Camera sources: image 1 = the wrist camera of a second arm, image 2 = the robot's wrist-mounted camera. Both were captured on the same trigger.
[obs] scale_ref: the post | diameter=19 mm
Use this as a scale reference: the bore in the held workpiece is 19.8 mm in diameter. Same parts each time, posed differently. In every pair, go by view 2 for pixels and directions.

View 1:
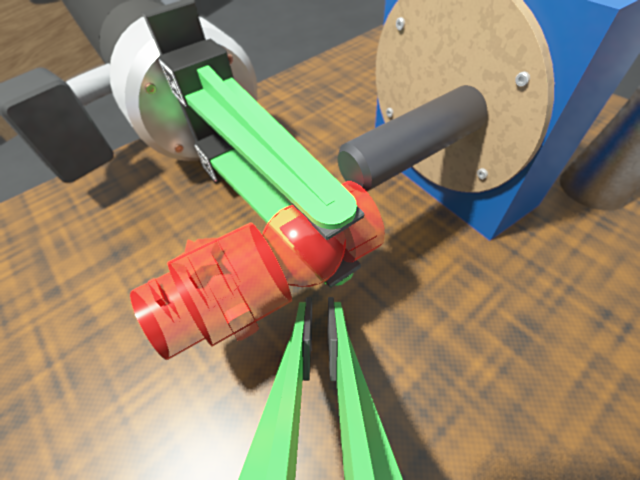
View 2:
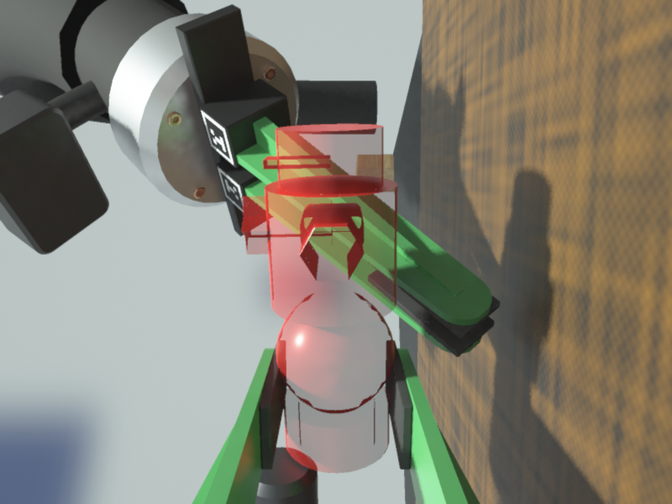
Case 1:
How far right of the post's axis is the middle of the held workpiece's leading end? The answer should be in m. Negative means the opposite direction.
0.0150
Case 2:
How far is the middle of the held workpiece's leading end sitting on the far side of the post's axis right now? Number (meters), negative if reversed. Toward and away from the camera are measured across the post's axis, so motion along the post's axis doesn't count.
0.0083
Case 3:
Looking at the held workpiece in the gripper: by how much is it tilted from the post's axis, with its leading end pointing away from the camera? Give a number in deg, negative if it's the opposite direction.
2
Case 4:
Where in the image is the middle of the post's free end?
[278, 465]
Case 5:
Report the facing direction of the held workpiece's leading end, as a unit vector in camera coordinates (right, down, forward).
[0.02, 0.96, 0.29]

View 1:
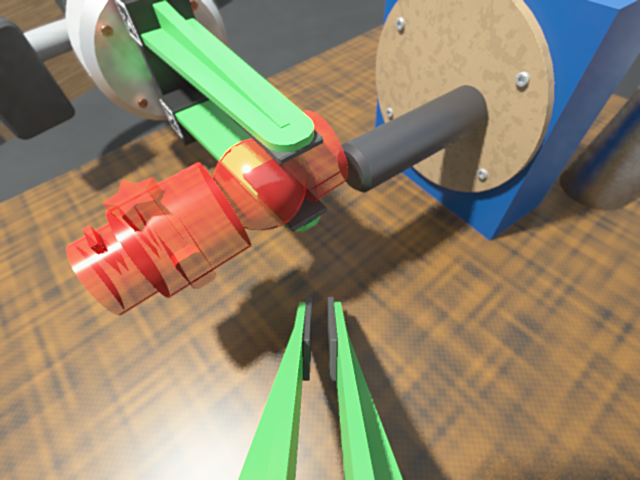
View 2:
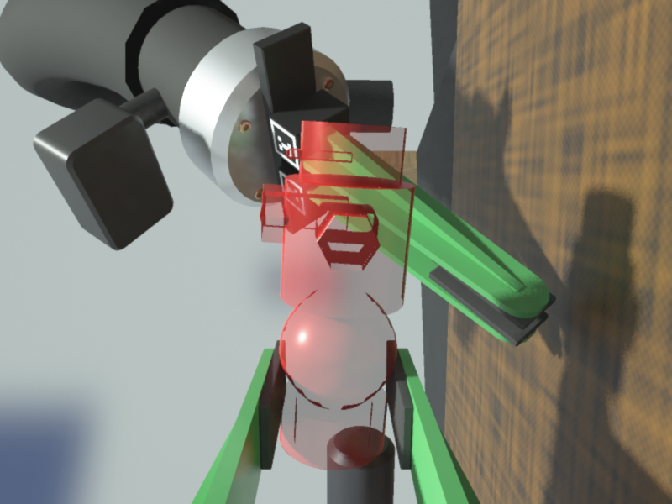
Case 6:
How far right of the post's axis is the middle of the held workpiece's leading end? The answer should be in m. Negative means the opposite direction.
-0.0079
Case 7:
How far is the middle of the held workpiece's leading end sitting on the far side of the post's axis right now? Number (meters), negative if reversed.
-0.0076
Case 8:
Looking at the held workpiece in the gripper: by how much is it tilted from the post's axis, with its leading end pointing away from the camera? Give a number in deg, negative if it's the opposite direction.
-1
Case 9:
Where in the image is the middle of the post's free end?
[360, 441]
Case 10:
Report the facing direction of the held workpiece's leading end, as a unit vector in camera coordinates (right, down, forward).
[-0.07, 0.97, 0.23]

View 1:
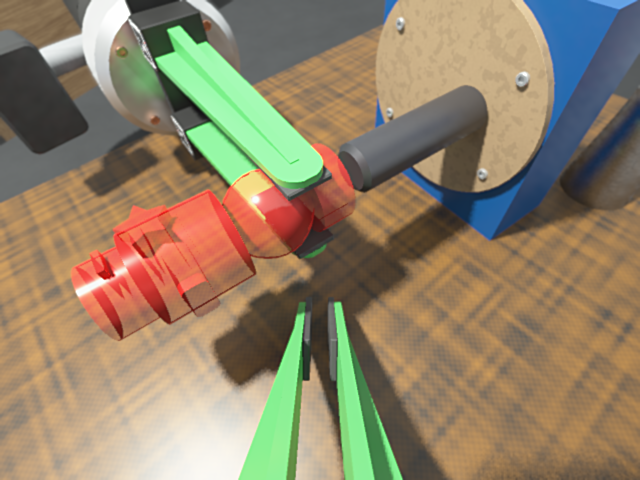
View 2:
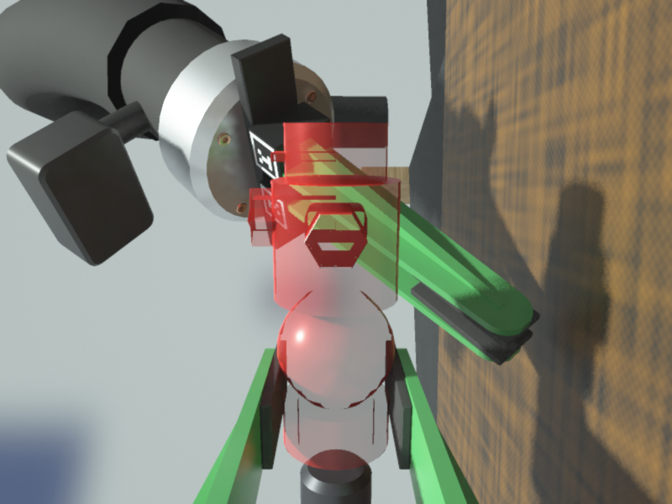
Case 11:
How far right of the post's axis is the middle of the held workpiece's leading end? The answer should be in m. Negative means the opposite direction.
0.0000
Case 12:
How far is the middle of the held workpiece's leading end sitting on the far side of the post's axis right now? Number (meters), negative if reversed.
0.0000
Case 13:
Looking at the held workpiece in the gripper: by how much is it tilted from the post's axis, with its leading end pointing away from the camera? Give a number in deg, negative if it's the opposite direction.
0
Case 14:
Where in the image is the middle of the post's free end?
[336, 465]
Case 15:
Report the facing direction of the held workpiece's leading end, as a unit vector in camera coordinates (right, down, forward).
[0.00, 0.97, 0.22]
